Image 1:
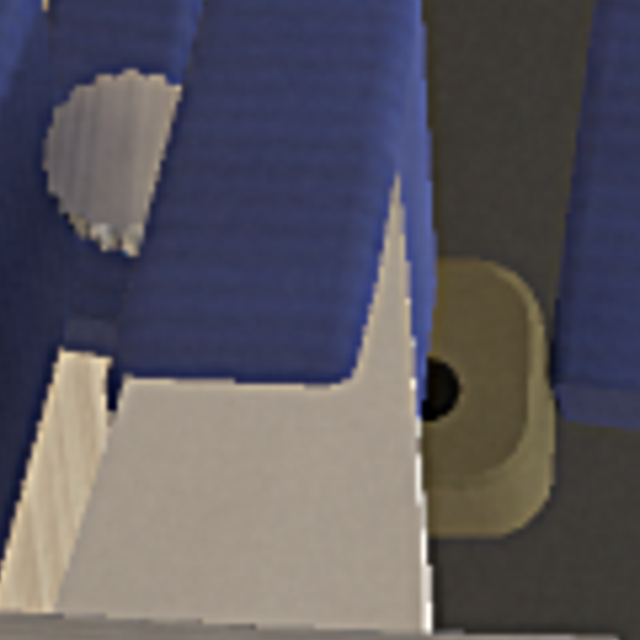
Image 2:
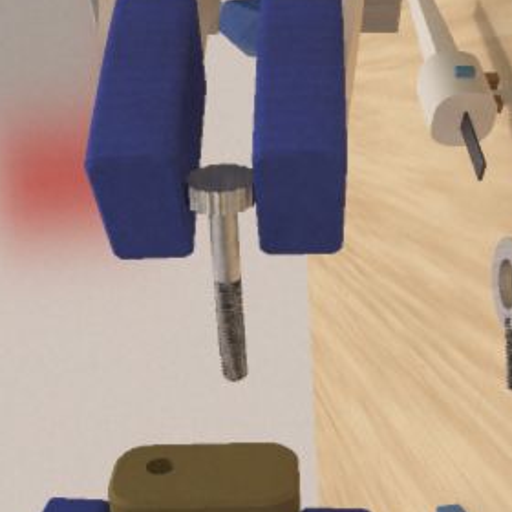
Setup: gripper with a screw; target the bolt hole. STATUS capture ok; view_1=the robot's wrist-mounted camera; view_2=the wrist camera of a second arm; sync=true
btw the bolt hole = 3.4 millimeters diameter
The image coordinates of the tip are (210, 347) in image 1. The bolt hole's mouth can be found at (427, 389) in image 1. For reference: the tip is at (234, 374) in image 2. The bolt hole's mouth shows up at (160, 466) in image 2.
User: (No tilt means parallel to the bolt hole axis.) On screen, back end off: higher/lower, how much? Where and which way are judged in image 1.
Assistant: Higher, 7°

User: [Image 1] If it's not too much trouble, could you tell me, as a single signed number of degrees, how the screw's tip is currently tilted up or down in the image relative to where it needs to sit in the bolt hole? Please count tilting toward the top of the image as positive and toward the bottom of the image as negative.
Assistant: -7°

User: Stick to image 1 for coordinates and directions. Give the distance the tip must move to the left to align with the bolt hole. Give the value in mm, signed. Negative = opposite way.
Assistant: -10

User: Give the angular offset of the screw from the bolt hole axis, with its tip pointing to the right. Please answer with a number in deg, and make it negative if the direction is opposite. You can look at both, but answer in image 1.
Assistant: 0

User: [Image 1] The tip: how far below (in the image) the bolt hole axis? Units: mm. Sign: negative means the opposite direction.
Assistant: 1

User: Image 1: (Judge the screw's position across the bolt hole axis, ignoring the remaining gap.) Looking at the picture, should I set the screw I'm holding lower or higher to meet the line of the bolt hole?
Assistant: higher
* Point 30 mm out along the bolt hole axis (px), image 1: (369, 242)
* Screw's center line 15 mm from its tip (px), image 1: (160, 231)
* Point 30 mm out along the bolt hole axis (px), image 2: (132, 224)
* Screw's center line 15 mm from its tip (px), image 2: (225, 256)
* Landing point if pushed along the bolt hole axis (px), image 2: (241, 460)
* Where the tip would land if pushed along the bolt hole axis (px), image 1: (245, 396)

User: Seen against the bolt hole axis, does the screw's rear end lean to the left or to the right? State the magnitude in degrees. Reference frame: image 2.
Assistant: 1° left
